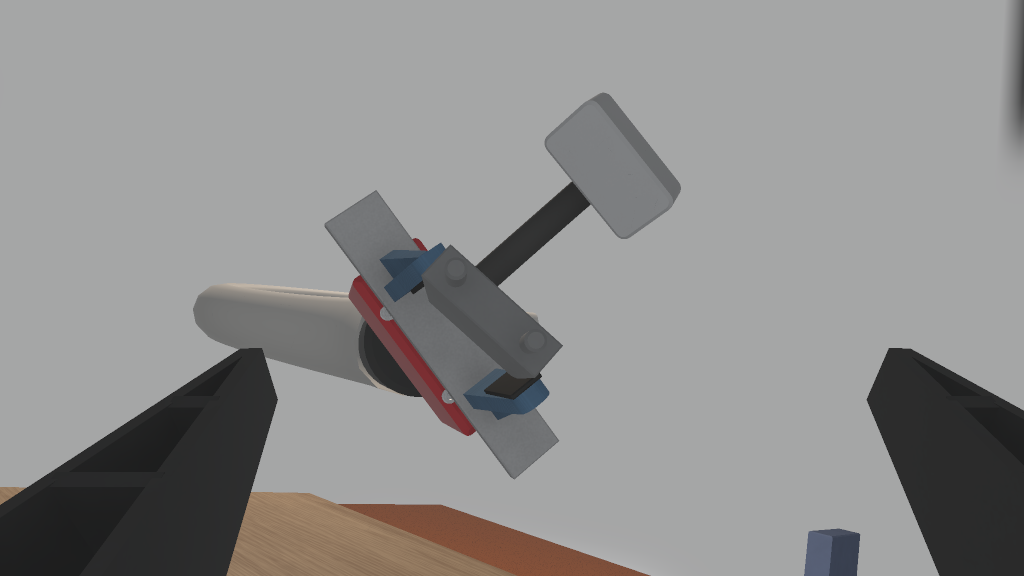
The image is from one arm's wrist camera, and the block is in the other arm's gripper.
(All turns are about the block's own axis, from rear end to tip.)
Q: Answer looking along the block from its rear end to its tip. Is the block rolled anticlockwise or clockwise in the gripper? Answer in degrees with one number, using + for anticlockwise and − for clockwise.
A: -11
